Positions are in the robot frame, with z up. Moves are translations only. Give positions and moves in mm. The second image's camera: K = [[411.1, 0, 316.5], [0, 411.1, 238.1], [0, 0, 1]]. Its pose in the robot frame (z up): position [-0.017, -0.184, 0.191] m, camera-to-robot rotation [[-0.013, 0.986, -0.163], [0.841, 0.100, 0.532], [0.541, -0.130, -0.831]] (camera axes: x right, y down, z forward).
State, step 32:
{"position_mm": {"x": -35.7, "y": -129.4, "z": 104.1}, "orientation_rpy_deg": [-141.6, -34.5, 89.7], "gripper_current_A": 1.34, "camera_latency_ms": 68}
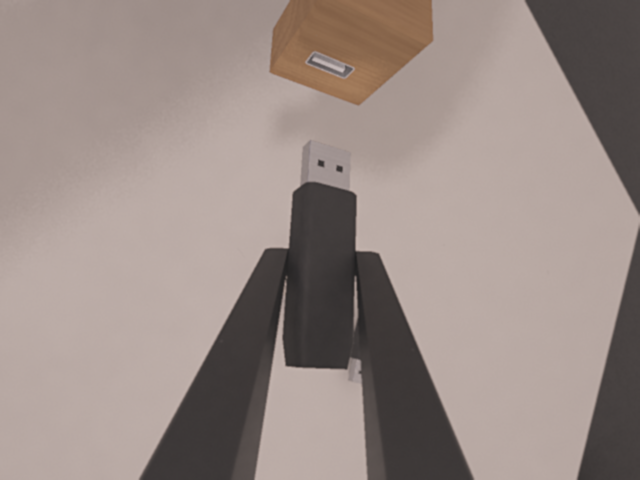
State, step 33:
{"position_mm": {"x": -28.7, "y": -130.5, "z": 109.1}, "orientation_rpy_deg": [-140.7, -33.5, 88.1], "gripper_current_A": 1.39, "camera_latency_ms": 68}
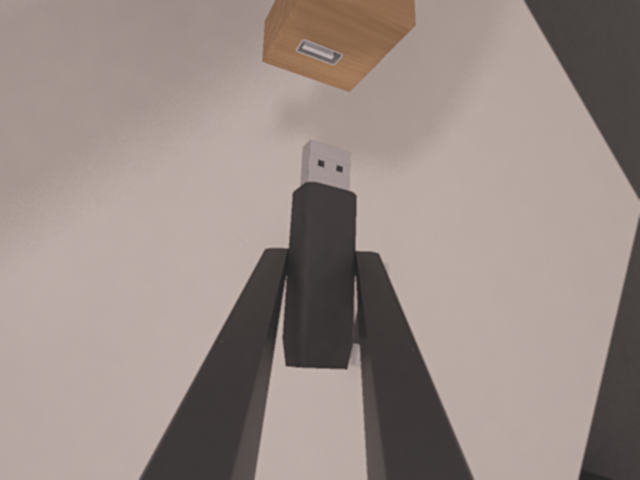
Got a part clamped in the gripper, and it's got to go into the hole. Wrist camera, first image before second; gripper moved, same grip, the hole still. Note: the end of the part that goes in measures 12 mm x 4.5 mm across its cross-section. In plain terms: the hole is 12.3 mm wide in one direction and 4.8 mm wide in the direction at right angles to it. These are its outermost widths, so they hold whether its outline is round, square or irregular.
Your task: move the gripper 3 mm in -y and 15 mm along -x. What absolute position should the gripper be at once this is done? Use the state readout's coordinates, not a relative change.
{"x": -43.7, "y": -133.5, "z": 109.1}
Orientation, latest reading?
[-140.7, -33.5, 88.1]
